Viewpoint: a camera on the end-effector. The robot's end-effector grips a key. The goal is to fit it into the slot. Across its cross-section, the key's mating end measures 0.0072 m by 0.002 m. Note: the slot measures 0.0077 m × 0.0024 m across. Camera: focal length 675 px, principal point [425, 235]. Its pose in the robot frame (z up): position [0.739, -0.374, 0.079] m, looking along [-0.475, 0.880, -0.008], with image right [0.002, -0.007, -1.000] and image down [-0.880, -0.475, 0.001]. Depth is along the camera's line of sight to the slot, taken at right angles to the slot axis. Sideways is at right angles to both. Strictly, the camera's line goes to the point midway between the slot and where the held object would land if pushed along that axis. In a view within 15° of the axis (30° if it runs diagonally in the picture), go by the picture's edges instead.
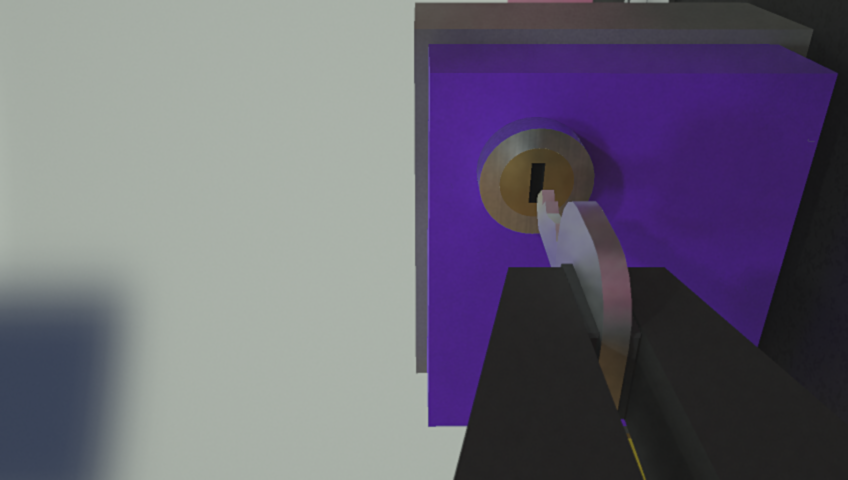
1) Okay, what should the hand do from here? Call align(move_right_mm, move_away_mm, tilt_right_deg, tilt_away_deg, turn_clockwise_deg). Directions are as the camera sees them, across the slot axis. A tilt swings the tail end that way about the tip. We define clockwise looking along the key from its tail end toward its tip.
align(0.0, 0.0, 0, 0, 0)
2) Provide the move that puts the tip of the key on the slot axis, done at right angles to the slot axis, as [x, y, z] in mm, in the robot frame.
[0.0, 0.0, 0.0]
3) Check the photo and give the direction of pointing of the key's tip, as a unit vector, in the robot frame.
[0.00, 1.00, 0.00]
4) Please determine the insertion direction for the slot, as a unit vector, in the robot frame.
[0.00, 1.00, 0.00]
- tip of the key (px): [543, 201]
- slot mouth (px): [536, 183]
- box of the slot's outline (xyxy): [528, 163, 545, 202]
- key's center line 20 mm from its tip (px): [565, 261]
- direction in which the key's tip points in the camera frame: [-0.01, -0.47, 0.88]
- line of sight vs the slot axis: 25.8 degrees
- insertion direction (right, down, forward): [-0.01, -0.47, 0.88]
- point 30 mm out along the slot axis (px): [569, 271]
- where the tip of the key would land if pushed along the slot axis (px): [536, 183]
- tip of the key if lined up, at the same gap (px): [543, 201]
